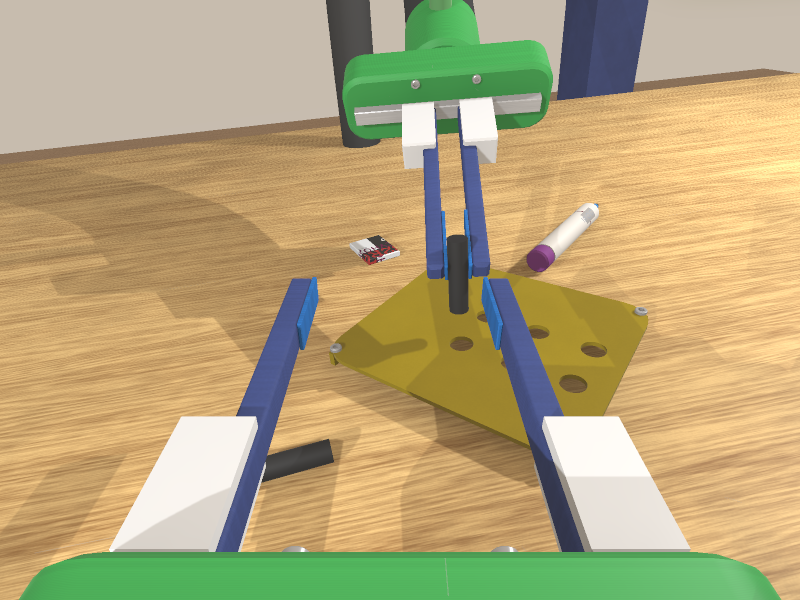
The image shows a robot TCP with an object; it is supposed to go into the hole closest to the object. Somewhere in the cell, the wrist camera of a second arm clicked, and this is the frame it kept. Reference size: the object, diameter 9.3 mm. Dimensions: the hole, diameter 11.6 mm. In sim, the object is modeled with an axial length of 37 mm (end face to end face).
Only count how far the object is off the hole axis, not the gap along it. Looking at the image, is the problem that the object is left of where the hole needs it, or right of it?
It's left of it.
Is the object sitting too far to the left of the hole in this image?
Yes
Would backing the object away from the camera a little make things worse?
Yes
